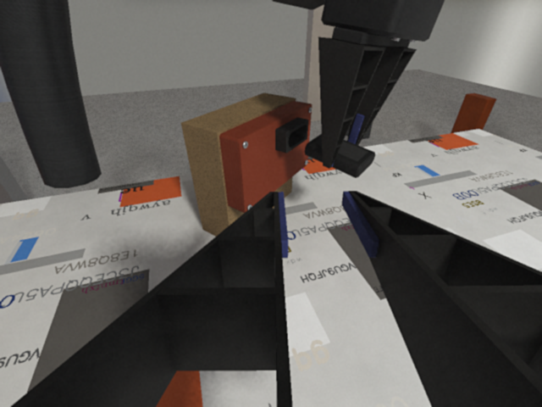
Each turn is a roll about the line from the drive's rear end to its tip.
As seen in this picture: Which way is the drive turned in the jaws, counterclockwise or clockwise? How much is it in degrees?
10.5° counterclockwise

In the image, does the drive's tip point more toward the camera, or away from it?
away
